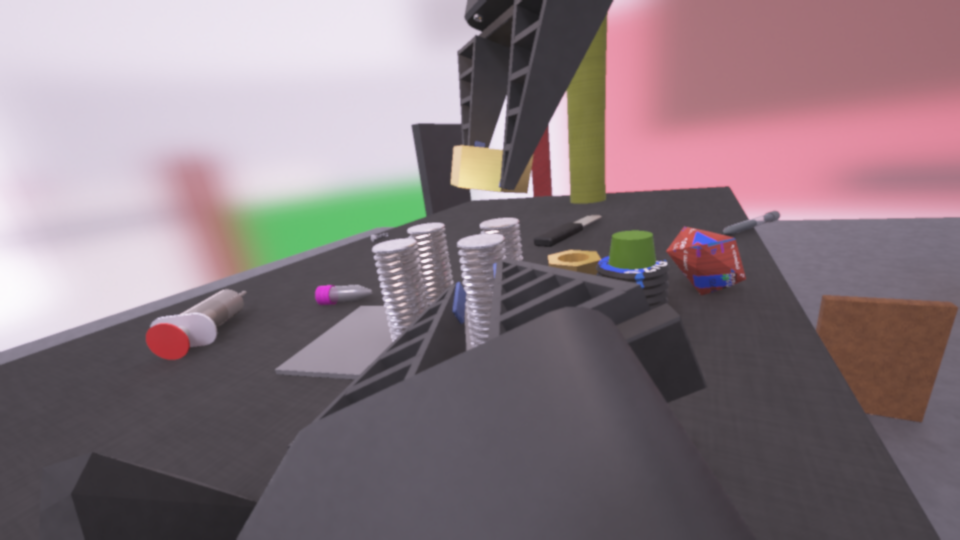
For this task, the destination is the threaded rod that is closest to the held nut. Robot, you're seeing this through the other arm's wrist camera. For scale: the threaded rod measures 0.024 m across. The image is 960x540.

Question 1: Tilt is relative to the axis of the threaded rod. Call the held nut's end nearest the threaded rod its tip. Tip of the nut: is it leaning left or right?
Left.

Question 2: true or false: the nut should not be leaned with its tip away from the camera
false

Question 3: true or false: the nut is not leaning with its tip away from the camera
true

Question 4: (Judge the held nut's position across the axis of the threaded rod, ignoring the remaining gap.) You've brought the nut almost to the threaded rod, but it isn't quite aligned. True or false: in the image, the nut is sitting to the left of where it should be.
True

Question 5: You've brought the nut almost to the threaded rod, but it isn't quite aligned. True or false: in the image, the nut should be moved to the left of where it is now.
False

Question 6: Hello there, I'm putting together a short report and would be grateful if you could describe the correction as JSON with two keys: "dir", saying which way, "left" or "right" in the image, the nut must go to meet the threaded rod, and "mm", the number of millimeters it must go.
{"dir": "right", "mm": 4.2}
